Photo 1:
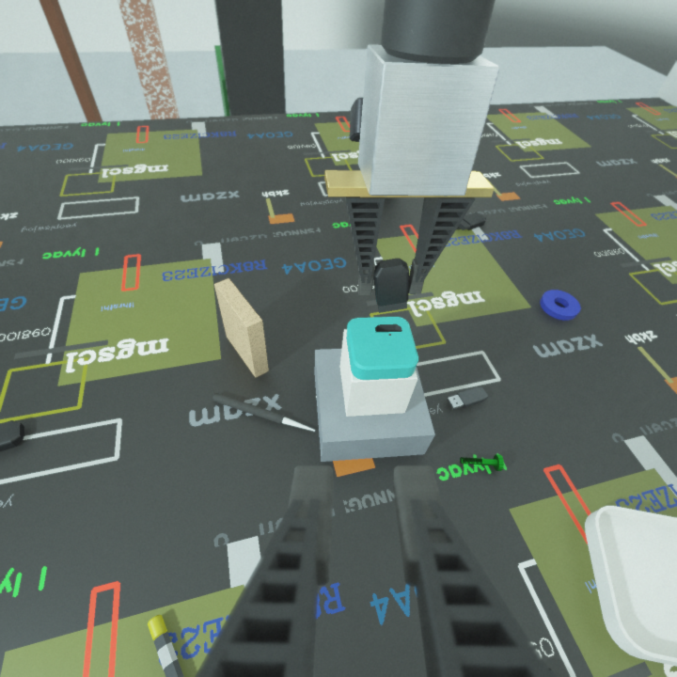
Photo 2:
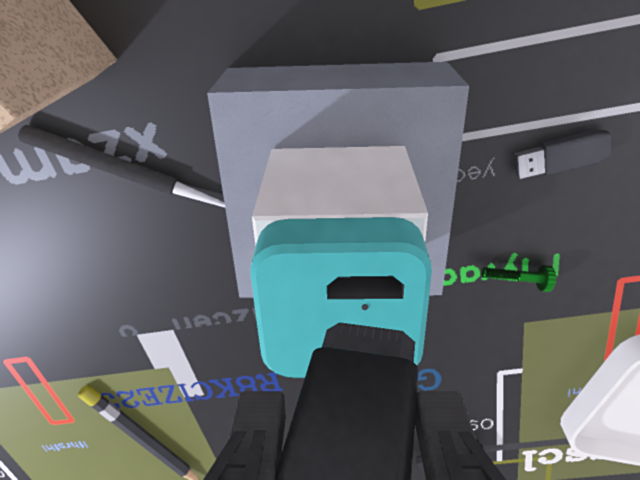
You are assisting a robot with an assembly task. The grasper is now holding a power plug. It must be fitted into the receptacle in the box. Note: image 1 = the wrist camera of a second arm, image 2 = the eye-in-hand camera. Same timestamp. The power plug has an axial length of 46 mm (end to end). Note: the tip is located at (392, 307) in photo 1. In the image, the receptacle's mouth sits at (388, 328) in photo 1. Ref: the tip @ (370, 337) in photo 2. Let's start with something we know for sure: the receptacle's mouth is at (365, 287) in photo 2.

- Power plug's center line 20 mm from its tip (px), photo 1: (391, 289)
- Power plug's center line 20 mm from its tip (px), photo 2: (357, 407)
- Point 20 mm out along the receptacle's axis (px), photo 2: (370, 338)
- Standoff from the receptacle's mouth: 22 mm
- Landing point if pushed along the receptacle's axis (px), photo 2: (365, 281)
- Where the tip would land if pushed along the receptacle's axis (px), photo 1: (387, 326)

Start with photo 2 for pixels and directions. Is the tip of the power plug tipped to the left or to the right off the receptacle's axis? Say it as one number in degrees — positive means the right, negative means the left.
12

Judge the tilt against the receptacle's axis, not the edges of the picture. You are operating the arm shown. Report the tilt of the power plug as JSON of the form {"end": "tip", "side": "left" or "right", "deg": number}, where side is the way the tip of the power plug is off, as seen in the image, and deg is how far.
{"end": "tip", "side": "right", "deg": 12}

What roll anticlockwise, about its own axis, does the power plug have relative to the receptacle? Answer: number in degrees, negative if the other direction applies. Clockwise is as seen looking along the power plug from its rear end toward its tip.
0

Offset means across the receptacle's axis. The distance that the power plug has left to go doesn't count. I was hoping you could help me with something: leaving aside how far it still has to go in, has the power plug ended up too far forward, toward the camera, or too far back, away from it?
forward

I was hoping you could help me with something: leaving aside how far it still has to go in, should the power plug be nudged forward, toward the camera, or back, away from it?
back

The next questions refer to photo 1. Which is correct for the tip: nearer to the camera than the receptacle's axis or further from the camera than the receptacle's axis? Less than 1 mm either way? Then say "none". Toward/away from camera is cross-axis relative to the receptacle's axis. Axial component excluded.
Further

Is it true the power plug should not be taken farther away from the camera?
Yes
